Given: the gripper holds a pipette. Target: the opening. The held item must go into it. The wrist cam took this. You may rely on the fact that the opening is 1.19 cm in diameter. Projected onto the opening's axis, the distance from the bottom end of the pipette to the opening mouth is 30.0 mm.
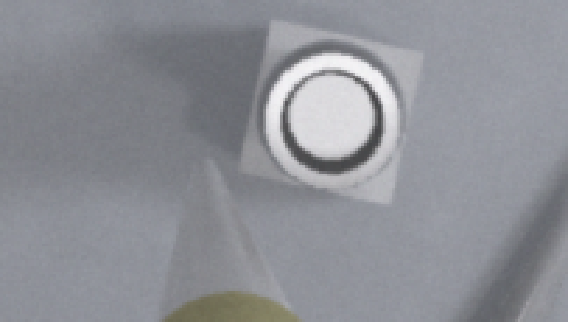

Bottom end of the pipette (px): (204, 169)
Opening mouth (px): (332, 121)
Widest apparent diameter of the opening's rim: 106 px
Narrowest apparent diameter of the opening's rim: 105 px
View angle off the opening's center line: 0.8 degrees
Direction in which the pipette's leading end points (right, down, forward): [-0.10, -0.20, 0.97]
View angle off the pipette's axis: 15.1 degrees
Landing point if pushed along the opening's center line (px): (222, 158)

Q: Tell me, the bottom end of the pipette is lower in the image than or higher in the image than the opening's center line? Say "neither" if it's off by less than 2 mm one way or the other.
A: Lower

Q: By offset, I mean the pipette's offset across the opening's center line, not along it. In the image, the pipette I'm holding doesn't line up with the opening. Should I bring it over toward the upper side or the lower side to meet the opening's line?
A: upper

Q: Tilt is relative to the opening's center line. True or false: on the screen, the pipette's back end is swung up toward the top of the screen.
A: False

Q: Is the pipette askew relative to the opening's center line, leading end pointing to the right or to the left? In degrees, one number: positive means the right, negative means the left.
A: -5.7

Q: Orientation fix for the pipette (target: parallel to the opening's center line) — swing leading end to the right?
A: Yes
